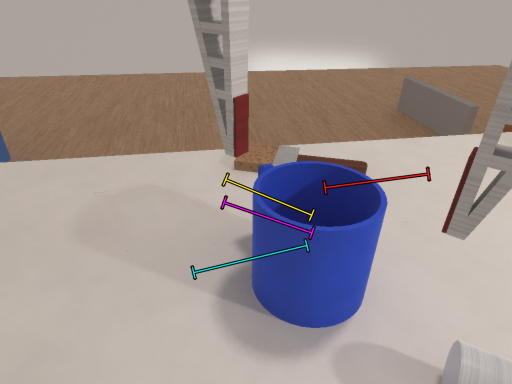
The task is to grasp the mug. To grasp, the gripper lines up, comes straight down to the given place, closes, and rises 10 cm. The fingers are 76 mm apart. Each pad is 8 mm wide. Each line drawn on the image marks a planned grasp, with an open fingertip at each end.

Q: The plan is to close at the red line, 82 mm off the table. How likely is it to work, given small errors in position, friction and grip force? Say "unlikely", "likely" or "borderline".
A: unlikely
